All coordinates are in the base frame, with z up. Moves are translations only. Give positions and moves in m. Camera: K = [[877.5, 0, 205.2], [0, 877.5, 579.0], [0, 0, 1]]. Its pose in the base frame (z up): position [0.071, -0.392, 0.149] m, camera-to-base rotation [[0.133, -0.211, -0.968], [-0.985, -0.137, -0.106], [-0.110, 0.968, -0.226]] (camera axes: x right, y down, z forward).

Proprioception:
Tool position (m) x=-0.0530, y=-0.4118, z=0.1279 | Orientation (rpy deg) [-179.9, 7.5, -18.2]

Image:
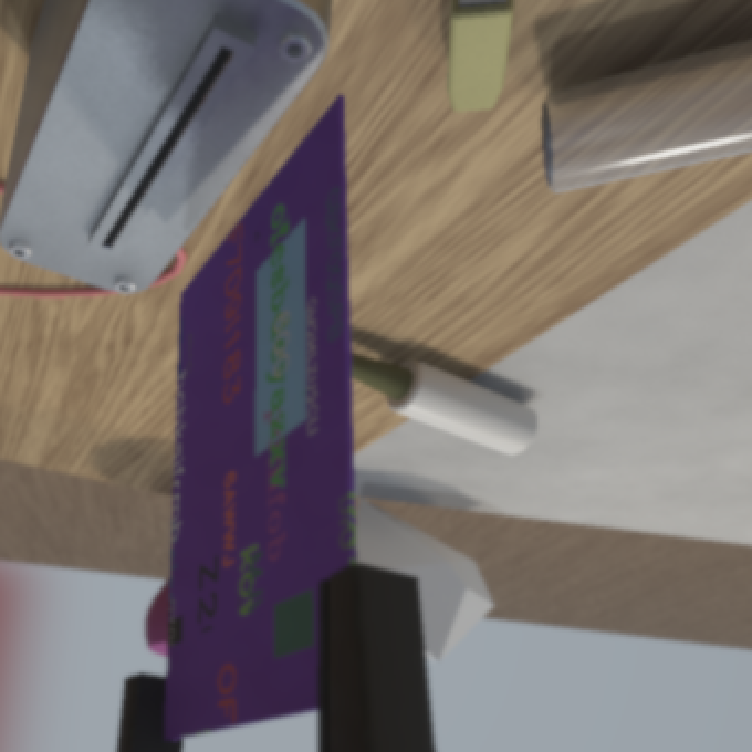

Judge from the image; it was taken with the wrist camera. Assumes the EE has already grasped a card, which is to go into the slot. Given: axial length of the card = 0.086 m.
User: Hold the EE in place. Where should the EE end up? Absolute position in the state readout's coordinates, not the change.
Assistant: x=-0.0530, y=-0.4118, z=0.1279

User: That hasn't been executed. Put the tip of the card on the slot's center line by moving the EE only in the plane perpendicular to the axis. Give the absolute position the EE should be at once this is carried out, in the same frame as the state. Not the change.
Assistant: x=-0.0536, y=-0.3955, z=0.1279
